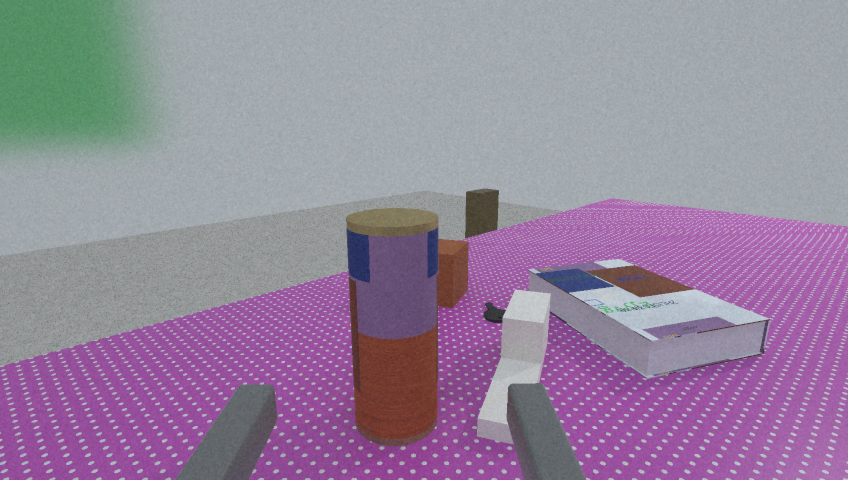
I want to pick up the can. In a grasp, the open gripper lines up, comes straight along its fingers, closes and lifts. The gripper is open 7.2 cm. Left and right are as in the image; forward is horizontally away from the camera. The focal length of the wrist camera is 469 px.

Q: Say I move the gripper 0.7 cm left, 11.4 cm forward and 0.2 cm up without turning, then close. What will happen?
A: It slips out as the fingers close.

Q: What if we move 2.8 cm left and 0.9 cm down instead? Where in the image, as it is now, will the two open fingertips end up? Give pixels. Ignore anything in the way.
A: [191, 426] and [416, 425]

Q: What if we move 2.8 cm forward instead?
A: [300, 357] and [493, 356]

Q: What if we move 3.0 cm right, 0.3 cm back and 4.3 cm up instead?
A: [367, 274] and [620, 273]
